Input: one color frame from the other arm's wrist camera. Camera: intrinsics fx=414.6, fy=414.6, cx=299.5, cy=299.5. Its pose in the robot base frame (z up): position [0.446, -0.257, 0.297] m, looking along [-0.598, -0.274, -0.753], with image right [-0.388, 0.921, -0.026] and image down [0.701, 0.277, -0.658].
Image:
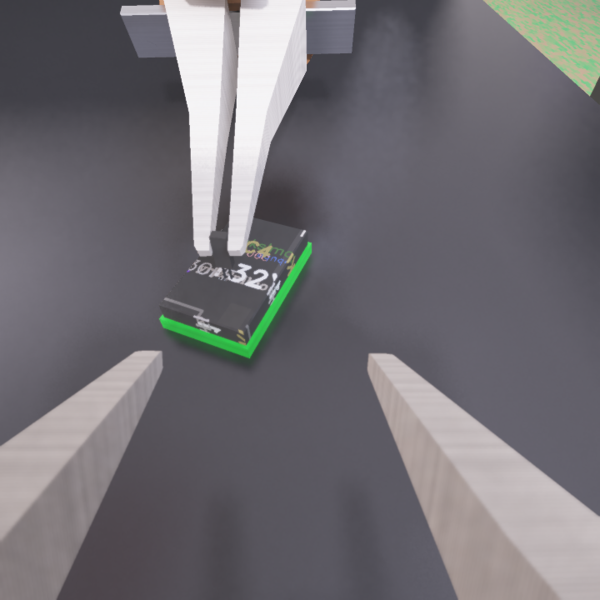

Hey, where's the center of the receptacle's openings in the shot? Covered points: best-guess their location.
(222,278)
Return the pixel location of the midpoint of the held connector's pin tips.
(228,278)
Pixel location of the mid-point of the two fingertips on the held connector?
(219,253)
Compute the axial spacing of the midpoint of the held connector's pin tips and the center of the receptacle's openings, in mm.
1.3 mm
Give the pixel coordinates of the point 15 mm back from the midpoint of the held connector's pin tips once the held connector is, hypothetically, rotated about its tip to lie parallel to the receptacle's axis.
(221,248)
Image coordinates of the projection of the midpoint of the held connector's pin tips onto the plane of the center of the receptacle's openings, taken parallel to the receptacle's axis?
(229,280)
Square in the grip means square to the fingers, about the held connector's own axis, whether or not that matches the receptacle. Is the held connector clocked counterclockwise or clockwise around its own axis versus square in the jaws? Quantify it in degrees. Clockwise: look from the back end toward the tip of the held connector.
Unclear from this view: somewhere between 33 deg clockwise and 6 deg counterclockwise. A closer look or another angle would help.
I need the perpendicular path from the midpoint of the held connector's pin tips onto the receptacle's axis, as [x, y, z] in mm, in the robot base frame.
[0.0, -2.7, 0.0]
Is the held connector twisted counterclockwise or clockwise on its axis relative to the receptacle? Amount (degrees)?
Can't tell exactly from this view: probably between 11 deg clockwise and 28 deg counterclockwise. I'd look again from closer, or from another side.
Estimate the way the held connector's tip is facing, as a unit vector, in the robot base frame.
[0.00, 0.00, -1.00]
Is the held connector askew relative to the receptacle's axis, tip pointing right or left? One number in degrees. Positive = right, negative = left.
0
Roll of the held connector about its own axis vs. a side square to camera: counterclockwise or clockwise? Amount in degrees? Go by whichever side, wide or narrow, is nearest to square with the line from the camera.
Can't tell exactly from this view: somewhere between 40 deg clockwise and 0 deg. A closer look or another angle would help.
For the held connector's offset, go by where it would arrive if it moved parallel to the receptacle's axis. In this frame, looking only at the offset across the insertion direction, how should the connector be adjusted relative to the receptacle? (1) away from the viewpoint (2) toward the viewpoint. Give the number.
1
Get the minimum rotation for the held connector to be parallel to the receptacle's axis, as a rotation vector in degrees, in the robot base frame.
[0, 0, 0]
